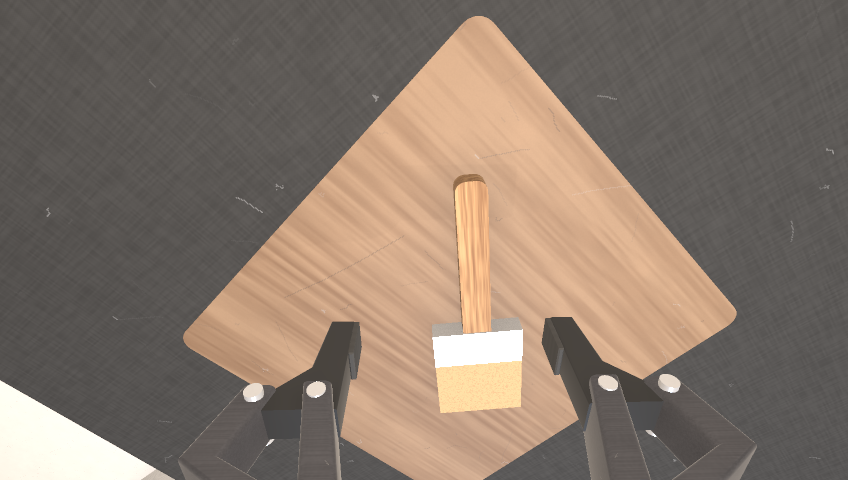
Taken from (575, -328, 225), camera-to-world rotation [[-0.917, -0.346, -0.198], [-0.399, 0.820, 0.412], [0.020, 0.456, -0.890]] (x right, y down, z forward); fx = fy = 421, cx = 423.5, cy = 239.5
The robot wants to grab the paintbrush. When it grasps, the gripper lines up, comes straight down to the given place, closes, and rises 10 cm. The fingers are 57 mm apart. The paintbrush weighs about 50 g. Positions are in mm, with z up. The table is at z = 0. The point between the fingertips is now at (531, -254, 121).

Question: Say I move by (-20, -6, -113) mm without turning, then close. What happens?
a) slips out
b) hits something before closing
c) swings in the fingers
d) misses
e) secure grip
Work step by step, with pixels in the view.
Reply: Open fingertips: (421, 202) and (524, 201)
Their height above the table: 8 mm
Way in: clear.
The fingers overlap it by 4 mm from their tips.
Width at the pads: 18 mm
Once gripped, the pads press on it head-on.
Weight: about 50 g
Center of mass: (476, 332), 94 mm horizontally from the middle of where it's gripped
The pads can hold that.
Answer: e

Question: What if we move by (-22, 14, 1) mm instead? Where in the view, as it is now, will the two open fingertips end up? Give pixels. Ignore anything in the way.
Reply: (409, 387) and (579, 383)

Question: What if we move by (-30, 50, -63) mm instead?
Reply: (398, 342) and (510, 340)

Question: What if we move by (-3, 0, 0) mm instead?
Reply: (370, 337) and (552, 333)

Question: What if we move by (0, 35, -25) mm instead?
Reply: (338, 356) and (481, 353)
